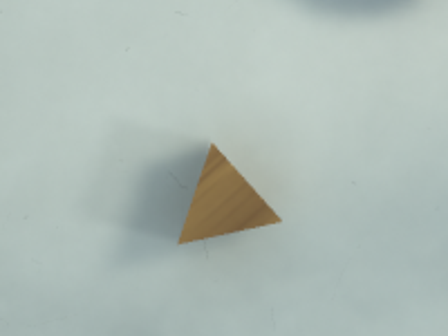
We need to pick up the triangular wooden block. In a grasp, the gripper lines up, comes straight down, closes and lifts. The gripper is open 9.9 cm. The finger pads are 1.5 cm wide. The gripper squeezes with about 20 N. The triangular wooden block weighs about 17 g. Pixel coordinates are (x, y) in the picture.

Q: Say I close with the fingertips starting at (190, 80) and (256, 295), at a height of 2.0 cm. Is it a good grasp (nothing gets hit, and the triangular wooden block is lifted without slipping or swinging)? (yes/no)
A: yes
